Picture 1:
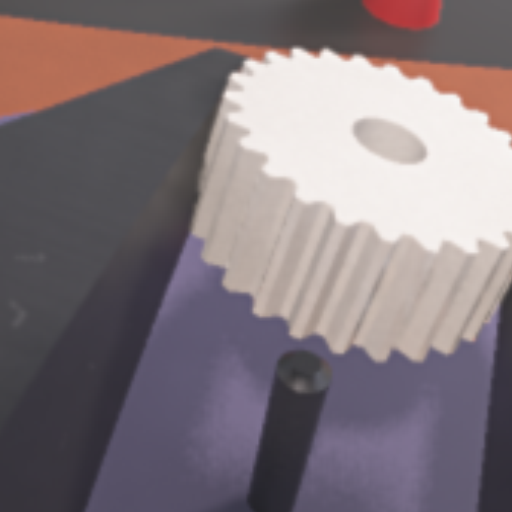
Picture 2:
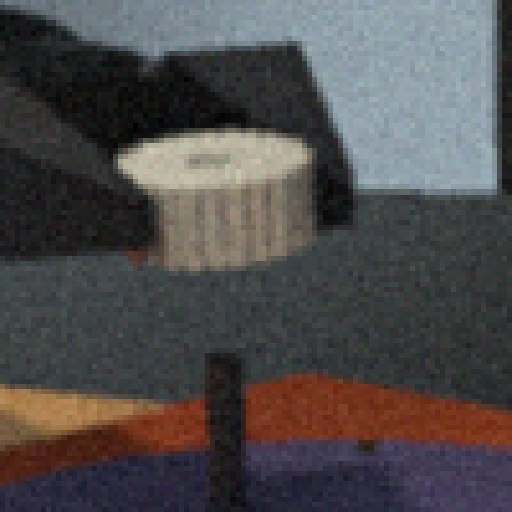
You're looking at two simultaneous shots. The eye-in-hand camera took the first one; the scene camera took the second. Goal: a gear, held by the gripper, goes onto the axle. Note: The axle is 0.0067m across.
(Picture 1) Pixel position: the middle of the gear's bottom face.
[345, 245]

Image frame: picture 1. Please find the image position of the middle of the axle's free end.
[306, 362]

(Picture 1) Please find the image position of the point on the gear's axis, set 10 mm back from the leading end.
[377, 170]

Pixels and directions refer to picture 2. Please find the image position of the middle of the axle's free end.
[224, 351]

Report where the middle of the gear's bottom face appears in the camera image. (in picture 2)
[217, 237]

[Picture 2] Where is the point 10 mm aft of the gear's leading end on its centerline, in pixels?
[213, 181]

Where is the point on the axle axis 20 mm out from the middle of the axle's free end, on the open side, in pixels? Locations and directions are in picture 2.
[221, 236]

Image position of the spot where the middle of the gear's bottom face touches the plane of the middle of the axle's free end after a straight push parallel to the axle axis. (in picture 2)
[219, 352]

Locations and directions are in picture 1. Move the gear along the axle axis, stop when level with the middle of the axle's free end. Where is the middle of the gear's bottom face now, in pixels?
[313, 364]

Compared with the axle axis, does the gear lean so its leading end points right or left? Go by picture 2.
right

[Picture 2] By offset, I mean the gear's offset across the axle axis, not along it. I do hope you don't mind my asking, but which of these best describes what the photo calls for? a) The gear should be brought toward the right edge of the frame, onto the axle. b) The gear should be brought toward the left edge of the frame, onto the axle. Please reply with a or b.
a

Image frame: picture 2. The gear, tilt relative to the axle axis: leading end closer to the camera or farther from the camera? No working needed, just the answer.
farther
